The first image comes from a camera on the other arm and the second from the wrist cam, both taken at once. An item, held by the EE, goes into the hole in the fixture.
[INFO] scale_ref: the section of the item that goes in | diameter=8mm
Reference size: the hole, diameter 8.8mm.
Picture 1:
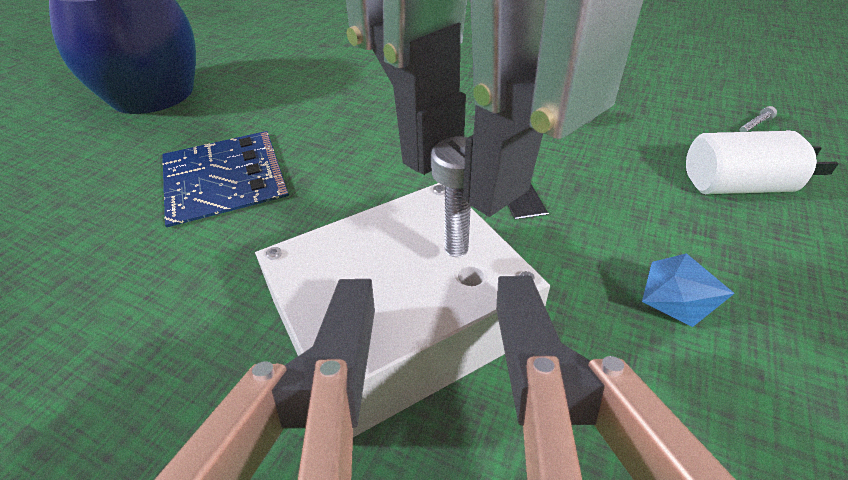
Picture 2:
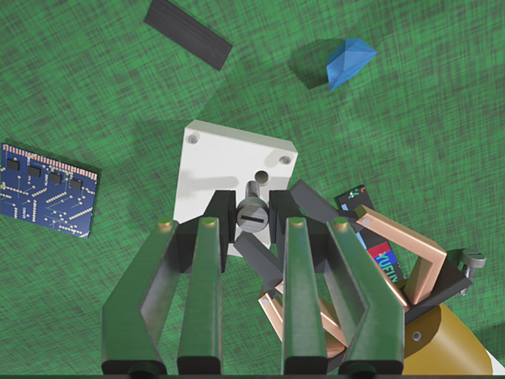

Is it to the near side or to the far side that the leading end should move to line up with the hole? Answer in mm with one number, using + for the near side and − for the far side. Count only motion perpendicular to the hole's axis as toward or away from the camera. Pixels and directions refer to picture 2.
1.5
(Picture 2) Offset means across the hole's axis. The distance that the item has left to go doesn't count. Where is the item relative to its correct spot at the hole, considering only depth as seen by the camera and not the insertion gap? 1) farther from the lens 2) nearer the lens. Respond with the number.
1
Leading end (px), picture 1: [456, 249]
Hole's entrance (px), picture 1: [471, 273]
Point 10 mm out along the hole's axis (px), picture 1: [472, 252]
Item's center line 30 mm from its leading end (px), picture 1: [458, 173]
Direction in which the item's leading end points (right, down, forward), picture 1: [0.02, 0.72, 0.69]
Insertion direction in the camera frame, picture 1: [0.02, 0.72, 0.69]
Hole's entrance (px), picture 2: [261, 177]
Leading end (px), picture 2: [252, 186]
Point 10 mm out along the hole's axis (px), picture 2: [262, 184]
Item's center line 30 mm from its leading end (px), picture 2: [252, 210]
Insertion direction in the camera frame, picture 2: [0.00, -0.39, 0.92]
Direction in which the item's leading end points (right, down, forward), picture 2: [0.00, -0.39, 0.92]
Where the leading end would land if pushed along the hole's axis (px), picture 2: [252, 180]
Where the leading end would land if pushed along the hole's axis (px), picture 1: [455, 267]
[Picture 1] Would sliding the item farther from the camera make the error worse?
Yes
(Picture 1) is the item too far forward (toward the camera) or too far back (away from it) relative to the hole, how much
too far back, 2.3 mm
